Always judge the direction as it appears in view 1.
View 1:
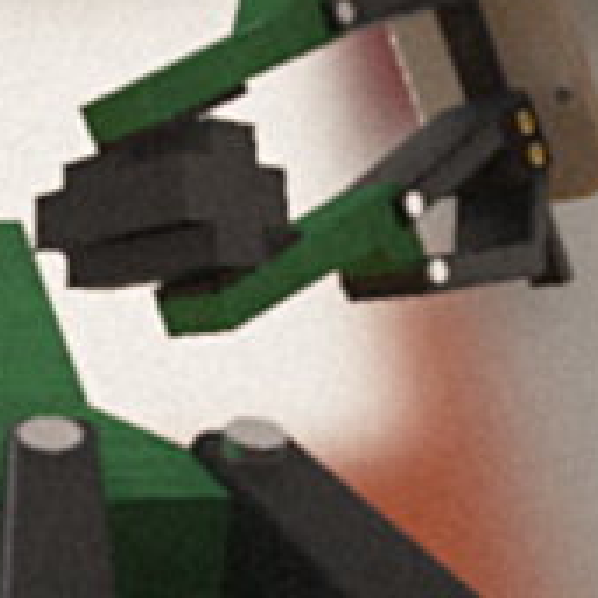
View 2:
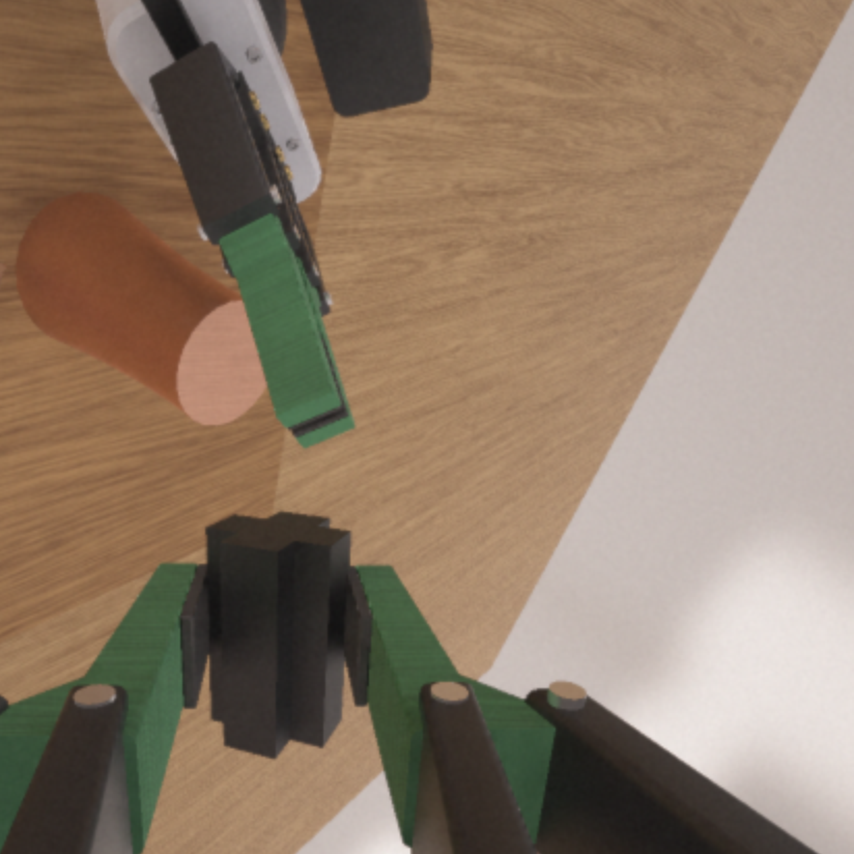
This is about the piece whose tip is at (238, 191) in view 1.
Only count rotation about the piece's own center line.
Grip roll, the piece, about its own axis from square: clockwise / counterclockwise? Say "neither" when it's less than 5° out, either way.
Clockwise
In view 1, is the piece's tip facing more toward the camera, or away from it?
Toward
